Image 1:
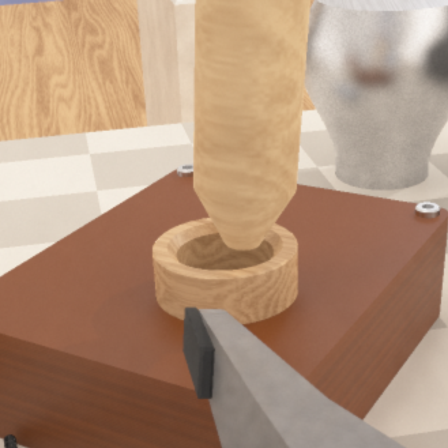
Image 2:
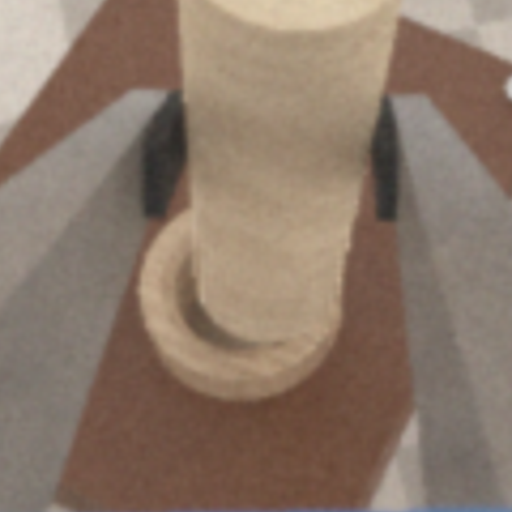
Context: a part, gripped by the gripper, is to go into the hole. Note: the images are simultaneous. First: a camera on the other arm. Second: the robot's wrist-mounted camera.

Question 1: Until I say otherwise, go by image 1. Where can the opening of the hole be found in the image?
(224,244)

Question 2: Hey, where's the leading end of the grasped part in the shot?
(242,242)

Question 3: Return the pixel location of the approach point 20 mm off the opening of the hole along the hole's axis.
(221,159)

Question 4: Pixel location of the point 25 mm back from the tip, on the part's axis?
(247,131)

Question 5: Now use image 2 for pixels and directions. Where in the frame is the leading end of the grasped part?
(266,303)

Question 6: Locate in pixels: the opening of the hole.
(241,282)

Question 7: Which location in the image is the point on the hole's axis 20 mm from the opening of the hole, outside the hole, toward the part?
(234,233)

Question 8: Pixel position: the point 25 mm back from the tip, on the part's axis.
(271,244)

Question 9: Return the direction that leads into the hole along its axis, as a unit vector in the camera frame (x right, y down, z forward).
[-0.11, 0.46, 0.88]

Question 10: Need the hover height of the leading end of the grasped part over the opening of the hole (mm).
3

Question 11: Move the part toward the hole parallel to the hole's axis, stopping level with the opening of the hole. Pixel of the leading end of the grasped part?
(267,309)

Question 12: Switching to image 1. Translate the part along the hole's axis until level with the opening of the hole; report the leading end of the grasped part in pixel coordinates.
(242,253)

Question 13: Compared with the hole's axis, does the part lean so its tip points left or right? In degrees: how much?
4 degrees left

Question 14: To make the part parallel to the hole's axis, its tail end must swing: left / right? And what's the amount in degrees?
4 degrees left

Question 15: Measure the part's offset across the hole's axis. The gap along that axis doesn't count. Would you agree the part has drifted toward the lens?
Yes

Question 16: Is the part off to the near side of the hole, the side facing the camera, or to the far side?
near

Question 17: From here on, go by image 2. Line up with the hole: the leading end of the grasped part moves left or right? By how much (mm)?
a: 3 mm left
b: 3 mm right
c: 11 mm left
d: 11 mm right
a

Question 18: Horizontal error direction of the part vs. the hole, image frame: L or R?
R
